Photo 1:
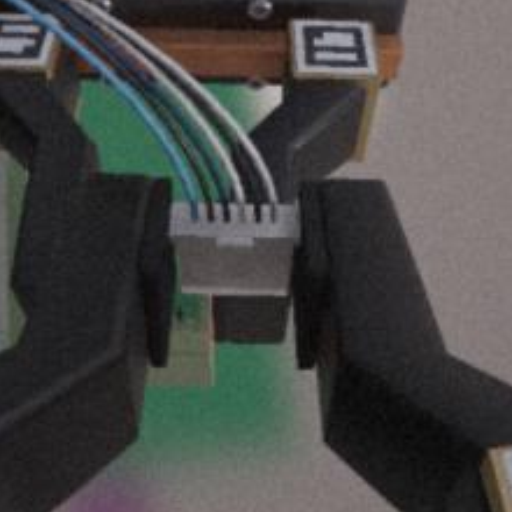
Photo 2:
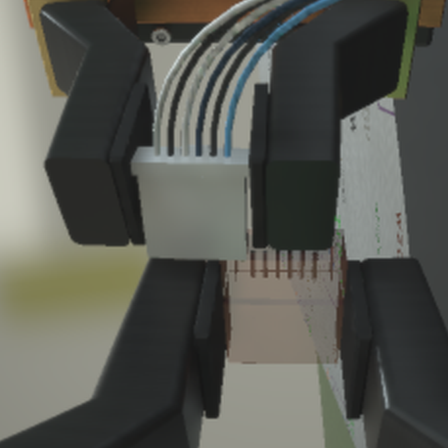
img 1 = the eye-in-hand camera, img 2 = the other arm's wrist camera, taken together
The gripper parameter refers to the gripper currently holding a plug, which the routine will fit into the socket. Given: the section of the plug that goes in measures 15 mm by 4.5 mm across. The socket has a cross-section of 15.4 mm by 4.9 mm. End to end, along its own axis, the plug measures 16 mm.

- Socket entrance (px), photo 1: [144, 302]
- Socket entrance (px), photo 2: [284, 244]
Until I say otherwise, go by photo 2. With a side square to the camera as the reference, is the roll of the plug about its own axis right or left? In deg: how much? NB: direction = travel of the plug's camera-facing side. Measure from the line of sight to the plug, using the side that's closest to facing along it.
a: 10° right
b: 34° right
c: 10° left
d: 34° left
c
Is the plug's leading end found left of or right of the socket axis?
Left
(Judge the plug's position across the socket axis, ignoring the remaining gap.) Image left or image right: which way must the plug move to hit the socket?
Image right
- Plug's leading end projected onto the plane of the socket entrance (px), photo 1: [234, 284]
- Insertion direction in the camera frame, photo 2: [-0.02, 0.89, 0.46]
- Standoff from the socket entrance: 0.8 mm
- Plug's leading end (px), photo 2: [198, 251]
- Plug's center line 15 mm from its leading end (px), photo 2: [192, 164]
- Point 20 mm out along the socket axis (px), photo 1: [129, 226]
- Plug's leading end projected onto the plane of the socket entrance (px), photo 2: [198, 255]
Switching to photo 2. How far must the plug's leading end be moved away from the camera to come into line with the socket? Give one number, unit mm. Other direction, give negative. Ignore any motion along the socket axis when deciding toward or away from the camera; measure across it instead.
2.3
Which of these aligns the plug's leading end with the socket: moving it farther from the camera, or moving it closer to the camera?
Farther
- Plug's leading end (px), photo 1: [234, 282]
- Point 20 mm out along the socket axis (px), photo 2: [285, 127]
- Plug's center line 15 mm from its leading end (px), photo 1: [234, 226]
